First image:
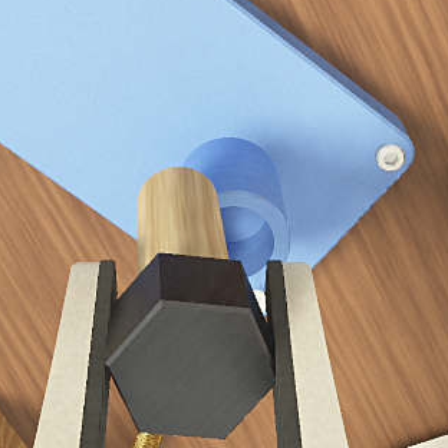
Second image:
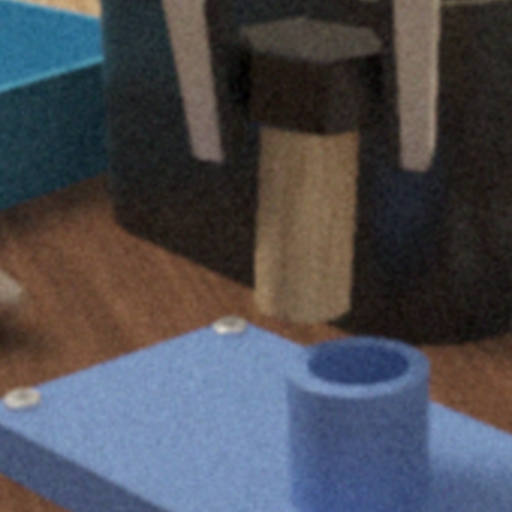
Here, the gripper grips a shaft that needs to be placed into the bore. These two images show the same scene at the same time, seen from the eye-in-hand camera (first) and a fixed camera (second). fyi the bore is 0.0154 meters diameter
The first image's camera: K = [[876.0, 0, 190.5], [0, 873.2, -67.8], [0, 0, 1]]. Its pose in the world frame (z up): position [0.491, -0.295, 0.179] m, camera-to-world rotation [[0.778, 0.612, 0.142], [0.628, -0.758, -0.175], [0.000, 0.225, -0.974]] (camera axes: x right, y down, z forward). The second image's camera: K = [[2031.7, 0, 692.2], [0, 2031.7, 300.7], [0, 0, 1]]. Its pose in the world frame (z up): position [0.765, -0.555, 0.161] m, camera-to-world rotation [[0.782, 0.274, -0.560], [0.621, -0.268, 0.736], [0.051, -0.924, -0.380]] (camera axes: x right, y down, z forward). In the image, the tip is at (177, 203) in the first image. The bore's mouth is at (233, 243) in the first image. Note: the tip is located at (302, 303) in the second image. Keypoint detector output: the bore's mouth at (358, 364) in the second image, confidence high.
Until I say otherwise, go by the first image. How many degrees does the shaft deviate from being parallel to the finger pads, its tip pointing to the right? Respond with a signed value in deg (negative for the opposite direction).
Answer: -4
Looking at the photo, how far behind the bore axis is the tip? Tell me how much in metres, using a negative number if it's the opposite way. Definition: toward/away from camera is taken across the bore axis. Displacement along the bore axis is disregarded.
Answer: -0.0115
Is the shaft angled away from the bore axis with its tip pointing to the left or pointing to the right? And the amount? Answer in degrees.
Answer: Left, 4 deg
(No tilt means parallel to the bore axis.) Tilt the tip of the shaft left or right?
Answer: Right
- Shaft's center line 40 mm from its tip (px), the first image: (192, 360)
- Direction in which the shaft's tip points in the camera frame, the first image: [-0.06, -0.23, 0.97]
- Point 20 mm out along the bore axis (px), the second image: (356, 241)
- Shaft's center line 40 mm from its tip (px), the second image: (313, 55)
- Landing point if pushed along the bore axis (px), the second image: (302, 332)
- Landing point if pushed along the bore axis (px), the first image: (177, 189)
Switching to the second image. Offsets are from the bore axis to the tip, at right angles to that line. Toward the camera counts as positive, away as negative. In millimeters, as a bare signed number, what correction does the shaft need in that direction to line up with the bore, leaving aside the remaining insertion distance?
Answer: 12.7
